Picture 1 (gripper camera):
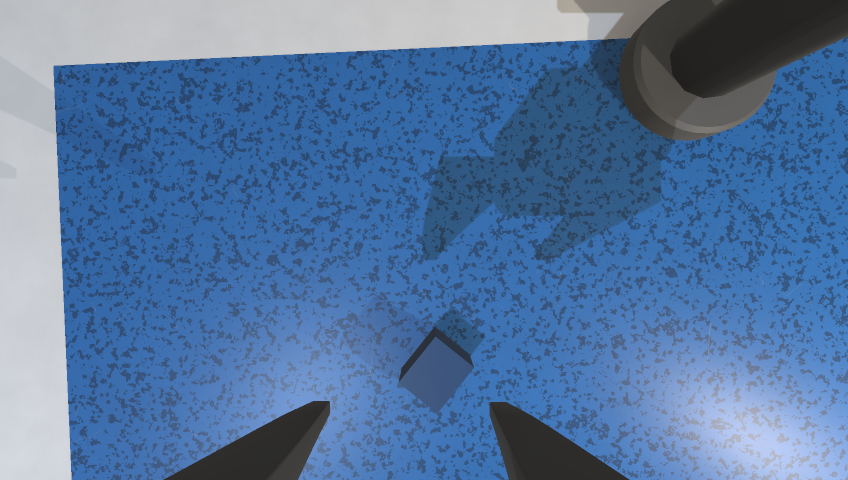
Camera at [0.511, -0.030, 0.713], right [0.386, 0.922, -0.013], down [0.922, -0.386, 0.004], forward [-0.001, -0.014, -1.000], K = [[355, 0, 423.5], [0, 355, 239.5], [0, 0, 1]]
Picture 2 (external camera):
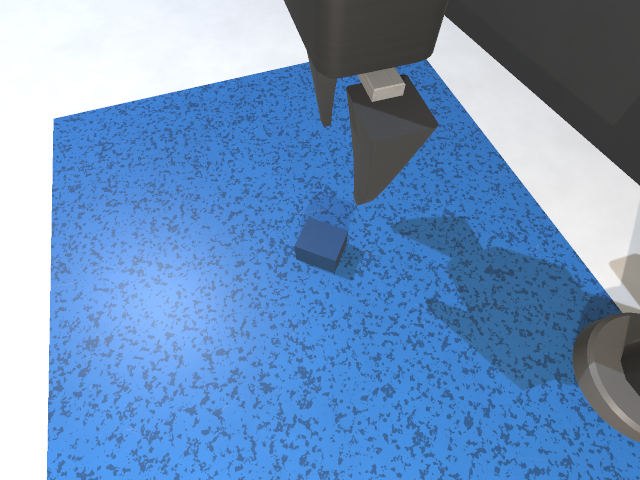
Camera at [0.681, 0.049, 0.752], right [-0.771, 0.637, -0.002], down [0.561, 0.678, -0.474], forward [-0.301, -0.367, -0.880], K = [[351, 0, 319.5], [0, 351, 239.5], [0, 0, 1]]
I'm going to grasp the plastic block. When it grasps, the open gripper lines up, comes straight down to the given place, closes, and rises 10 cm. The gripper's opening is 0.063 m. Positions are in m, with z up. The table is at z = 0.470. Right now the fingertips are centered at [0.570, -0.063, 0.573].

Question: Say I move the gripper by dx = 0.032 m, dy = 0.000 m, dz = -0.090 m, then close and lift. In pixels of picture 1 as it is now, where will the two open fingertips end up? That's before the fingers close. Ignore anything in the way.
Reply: [387, 386] and [483, 387]

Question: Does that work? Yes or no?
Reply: No

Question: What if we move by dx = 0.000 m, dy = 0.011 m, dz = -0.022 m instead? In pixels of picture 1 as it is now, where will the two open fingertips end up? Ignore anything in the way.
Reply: [364, 375] and [502, 376]

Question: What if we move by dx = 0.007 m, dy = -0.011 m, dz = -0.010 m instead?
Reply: [319, 420] and [467, 421]

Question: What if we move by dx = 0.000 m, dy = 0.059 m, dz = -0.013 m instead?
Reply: [464, 340] and [611, 341]

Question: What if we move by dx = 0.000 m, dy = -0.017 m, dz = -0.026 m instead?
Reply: [311, 394] and [445, 395]
